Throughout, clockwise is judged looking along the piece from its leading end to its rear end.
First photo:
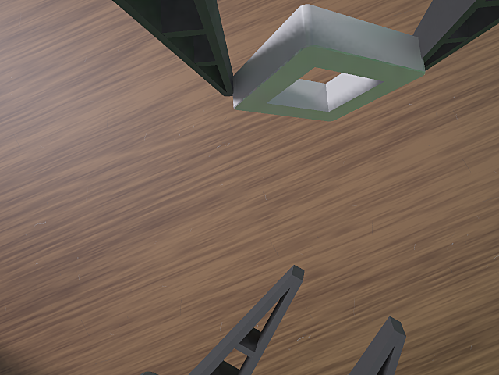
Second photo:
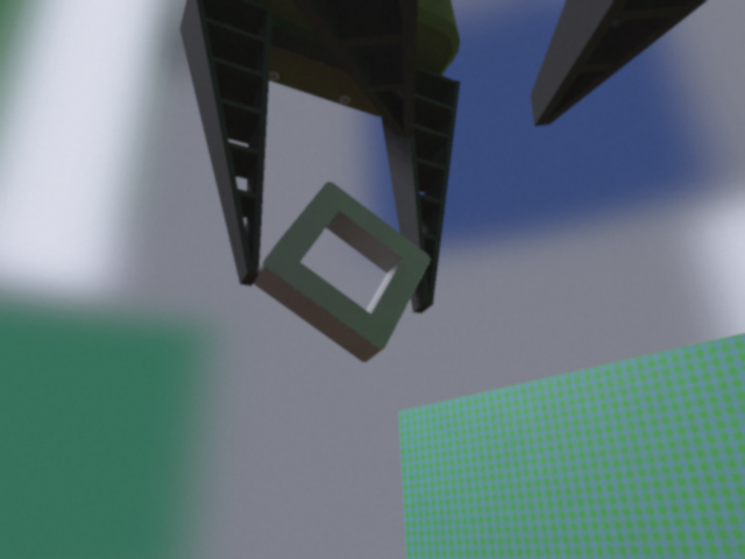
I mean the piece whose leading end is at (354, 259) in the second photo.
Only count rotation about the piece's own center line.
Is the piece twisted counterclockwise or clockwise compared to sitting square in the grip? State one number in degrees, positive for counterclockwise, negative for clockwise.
-31
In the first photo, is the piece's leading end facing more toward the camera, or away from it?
Toward
